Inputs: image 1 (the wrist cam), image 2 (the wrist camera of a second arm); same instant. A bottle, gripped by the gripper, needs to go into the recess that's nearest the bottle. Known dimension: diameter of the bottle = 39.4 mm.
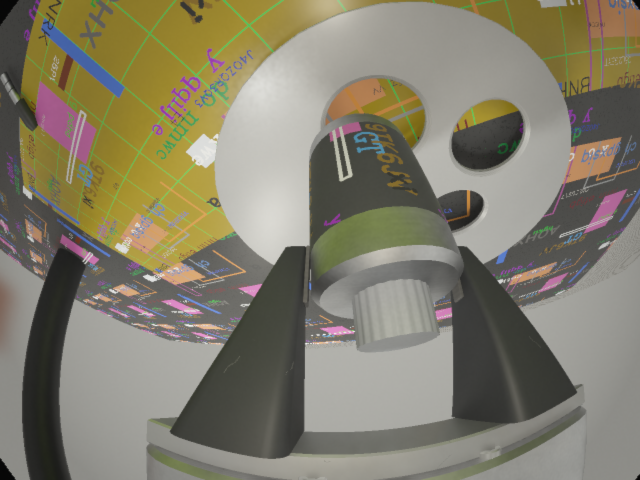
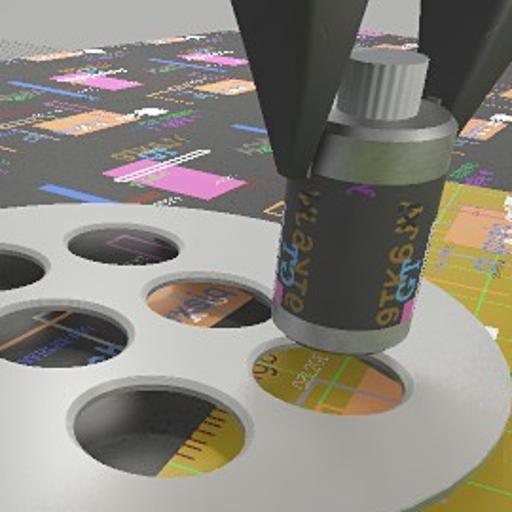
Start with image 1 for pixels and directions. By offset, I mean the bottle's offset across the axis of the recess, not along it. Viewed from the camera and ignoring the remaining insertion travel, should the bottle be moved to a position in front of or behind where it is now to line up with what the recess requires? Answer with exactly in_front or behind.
in_front

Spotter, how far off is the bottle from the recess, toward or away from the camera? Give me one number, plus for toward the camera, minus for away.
-5 mm

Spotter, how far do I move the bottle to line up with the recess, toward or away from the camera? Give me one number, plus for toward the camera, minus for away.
+5 mm

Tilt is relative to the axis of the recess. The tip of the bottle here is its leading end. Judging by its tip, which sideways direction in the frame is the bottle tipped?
Left

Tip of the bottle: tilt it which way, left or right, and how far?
4° to the right

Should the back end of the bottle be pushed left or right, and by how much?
Left, 4°

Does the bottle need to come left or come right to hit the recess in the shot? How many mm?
Right, 10 mm

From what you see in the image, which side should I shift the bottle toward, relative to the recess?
The right

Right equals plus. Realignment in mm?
10 mm
